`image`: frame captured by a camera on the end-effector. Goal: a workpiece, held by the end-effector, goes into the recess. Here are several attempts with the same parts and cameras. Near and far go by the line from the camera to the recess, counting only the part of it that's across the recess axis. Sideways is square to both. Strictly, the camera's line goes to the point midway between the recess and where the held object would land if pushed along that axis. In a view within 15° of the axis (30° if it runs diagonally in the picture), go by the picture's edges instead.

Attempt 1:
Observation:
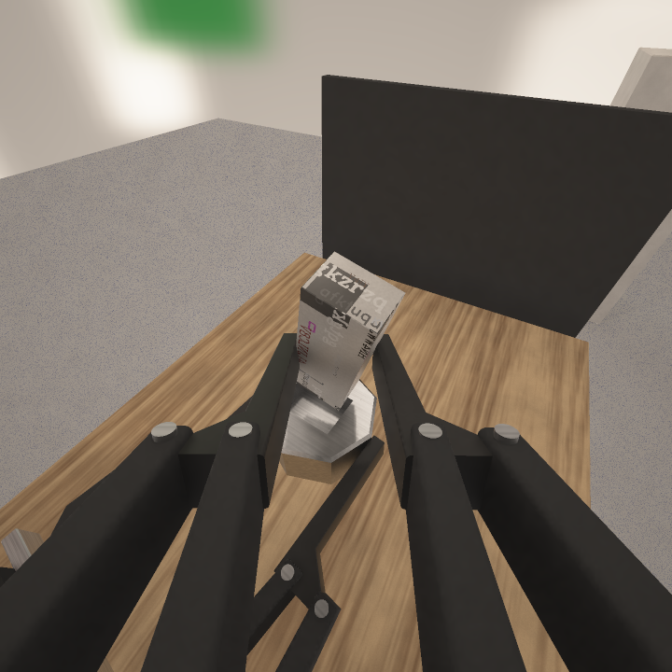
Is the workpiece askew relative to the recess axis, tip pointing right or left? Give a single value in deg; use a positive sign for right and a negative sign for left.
-7

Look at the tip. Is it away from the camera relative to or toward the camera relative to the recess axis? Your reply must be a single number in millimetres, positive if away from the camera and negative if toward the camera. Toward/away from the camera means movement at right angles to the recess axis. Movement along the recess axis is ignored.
2.4

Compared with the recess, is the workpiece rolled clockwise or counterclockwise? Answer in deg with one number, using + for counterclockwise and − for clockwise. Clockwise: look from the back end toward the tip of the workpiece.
3

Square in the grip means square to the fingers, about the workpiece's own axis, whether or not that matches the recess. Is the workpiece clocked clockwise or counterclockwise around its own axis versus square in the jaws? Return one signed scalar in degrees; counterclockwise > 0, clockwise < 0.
-32
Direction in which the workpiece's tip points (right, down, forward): [-0.14, 0.49, 0.86]

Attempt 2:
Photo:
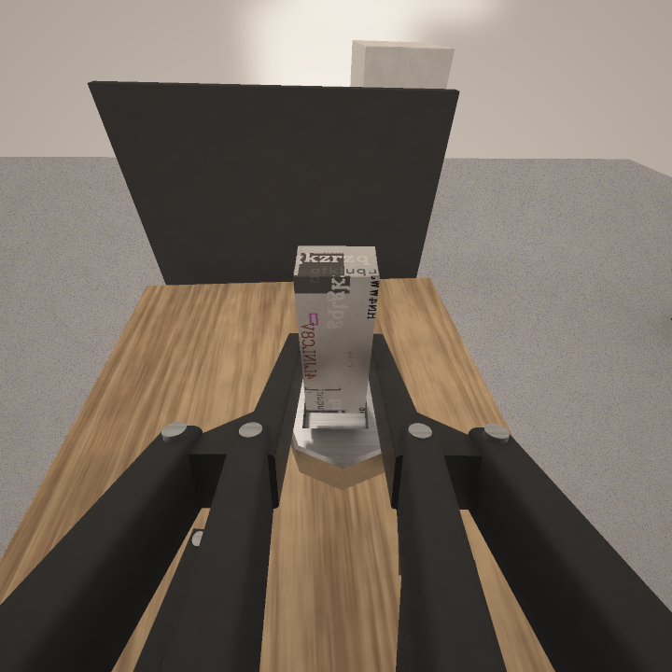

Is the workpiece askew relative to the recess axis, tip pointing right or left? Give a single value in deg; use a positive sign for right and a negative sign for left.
0

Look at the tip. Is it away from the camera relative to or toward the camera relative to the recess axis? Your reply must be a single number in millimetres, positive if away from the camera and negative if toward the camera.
0.0

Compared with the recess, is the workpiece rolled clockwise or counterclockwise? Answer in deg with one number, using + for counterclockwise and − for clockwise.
0

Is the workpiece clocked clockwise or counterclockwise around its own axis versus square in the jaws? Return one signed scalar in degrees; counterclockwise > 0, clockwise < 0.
0
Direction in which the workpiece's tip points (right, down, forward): [0.00, 0.72, 0.69]

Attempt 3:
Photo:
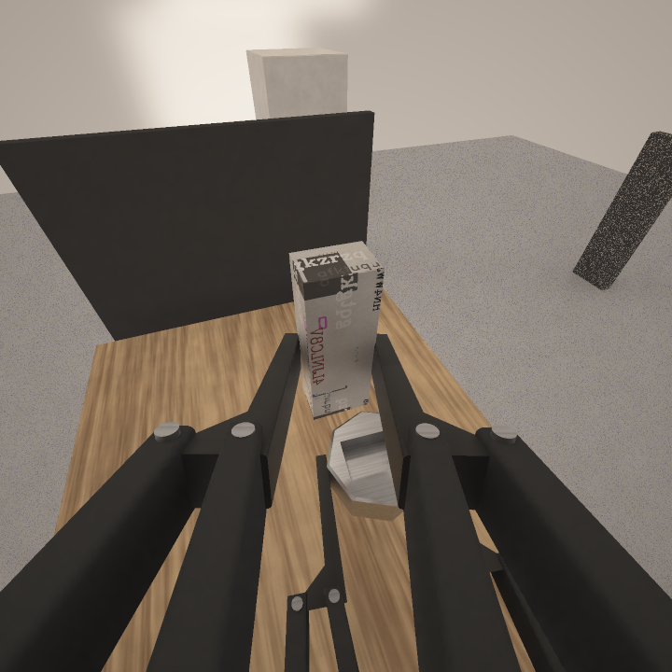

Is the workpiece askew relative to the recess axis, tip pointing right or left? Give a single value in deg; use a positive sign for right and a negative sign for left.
-2

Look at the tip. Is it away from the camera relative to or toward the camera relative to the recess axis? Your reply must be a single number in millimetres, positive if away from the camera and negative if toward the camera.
1.6

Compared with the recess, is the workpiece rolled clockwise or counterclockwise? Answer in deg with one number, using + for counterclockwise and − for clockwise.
5

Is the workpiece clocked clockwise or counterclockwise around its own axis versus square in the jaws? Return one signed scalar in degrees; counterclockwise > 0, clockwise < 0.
19
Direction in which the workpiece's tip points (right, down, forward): [0.00, 0.72, 0.69]

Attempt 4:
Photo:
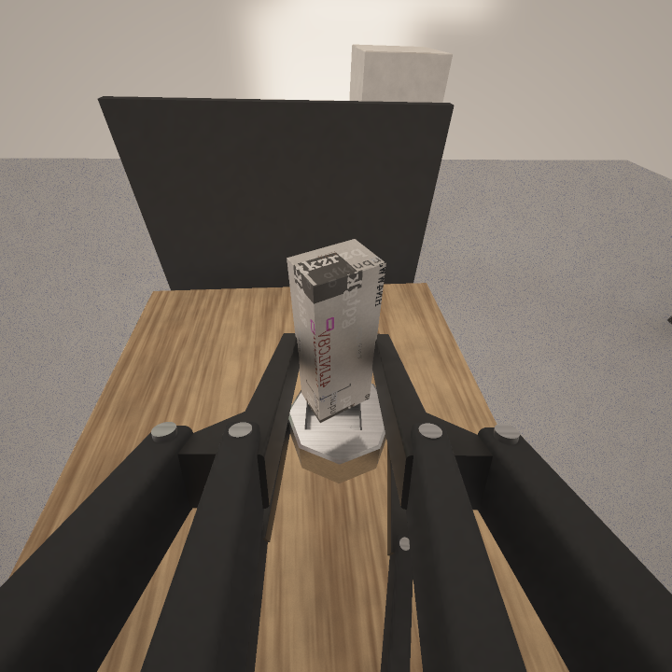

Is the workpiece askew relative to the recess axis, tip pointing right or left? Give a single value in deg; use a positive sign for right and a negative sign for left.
0

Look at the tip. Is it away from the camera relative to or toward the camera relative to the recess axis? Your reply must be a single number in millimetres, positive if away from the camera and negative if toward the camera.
-10.6

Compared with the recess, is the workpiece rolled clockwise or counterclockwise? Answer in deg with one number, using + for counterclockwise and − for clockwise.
30

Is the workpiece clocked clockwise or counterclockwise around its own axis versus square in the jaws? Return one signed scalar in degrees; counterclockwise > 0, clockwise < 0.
30
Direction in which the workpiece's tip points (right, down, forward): [0.00, 0.72, 0.69]

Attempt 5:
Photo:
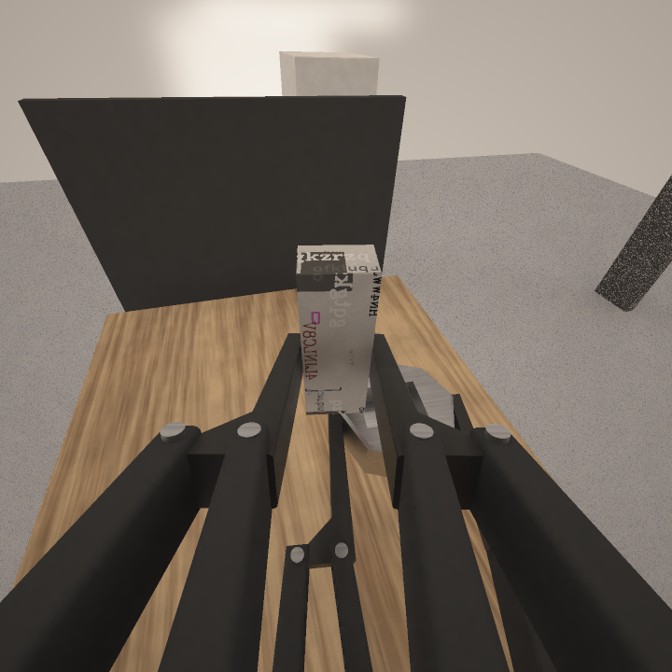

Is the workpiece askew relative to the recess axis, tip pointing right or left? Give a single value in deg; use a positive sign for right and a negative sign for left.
-1

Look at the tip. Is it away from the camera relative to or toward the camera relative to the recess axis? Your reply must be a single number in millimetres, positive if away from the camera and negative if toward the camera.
-7.5

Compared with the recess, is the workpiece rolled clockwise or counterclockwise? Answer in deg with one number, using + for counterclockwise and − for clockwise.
-7

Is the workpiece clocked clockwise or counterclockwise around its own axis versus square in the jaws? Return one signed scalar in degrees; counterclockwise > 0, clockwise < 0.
3
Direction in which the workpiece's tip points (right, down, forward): [-0.02, 0.74, 0.67]

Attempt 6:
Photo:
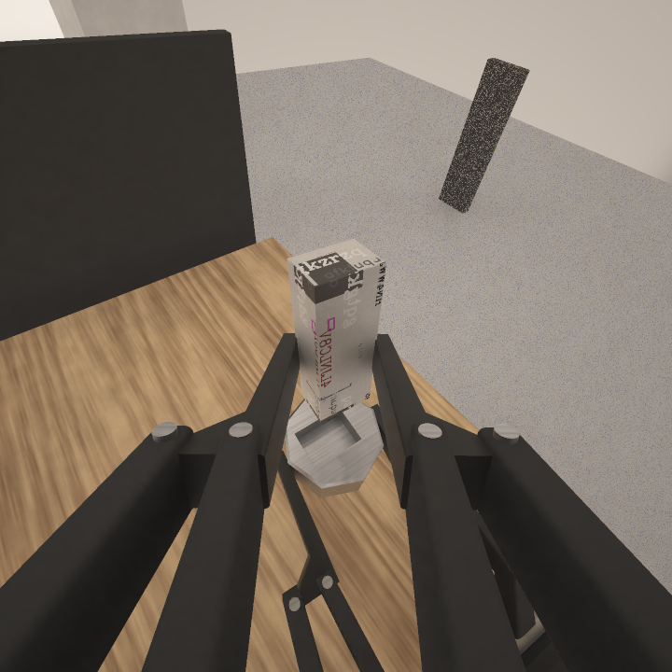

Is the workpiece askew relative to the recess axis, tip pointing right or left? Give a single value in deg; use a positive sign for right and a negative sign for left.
5

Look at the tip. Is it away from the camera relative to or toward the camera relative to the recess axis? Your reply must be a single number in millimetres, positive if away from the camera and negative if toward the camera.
2.7

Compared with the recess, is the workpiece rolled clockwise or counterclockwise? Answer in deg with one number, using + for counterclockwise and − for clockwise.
-3

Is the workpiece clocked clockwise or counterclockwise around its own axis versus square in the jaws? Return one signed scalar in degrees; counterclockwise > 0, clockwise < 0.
32
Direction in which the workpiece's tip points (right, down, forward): [0.00, 0.72, 0.69]

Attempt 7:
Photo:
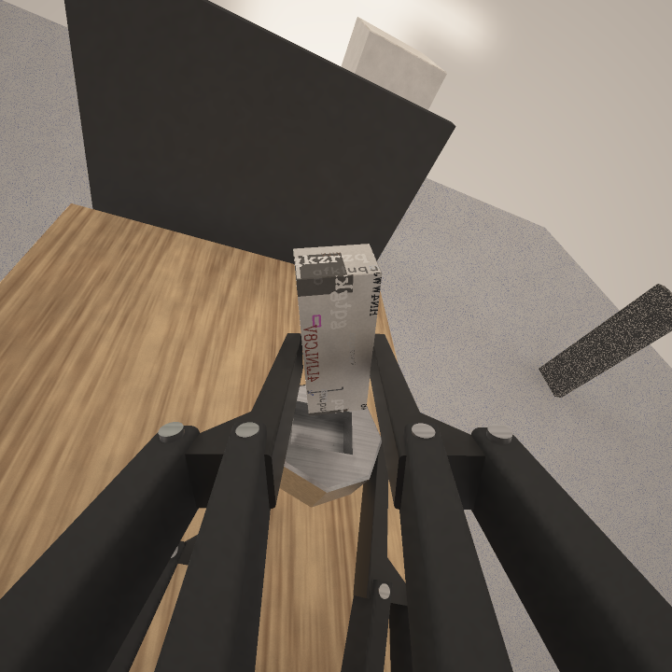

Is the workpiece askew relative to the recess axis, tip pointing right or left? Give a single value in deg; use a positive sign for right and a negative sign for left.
19

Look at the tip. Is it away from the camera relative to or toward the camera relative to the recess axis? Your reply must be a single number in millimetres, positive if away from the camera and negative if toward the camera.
5.1

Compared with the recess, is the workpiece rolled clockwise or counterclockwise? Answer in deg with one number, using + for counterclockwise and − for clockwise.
8

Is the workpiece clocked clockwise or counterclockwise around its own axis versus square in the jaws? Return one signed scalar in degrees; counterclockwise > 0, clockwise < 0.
8
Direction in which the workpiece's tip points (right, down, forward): [0.00, 0.72, 0.69]

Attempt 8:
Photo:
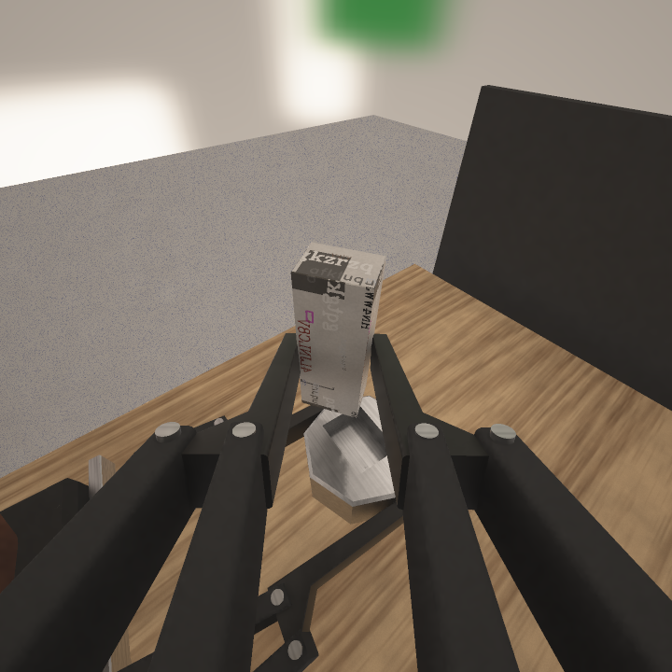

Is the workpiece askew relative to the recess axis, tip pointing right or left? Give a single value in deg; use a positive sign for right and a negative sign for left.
-2

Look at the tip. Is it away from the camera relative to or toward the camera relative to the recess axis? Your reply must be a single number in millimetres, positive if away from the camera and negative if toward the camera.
8.5

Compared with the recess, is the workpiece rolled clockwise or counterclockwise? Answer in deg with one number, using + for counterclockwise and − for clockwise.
39

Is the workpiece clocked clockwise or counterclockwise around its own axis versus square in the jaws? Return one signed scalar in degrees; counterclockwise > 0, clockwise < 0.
-17
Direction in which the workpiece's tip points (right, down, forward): [-0.03, 0.69, 0.72]
